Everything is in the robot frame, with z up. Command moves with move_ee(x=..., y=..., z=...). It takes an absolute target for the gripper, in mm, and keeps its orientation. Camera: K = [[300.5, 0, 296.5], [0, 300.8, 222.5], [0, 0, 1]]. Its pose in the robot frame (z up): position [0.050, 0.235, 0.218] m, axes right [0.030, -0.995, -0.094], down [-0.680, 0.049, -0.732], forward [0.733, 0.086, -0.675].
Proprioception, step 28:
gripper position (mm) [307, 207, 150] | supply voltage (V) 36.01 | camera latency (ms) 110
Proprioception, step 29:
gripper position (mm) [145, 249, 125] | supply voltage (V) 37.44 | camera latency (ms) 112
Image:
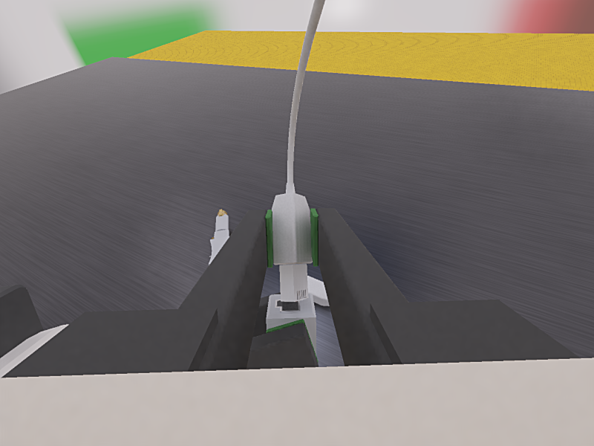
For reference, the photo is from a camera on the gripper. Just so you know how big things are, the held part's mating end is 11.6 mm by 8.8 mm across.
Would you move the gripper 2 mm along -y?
move_ee(x=145, y=247, z=125)

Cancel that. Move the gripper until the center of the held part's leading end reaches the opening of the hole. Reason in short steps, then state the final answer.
Now at [145, 249, 125]
Move by [1, 3, -4]
x: 145 + 1 = 146
y: 249 + 3 = 252
z: 125 - 4 = 121
So: move_ee(x=146, y=252, z=121)

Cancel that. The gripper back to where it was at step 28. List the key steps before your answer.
Now at [145, 249, 125]
Move by [162, -42, 25]
x: 145 + 162 = 307
y: 249 - 42 = 207
z: 125 + 25 = 150
So: move_ee(x=307, y=207, z=150)
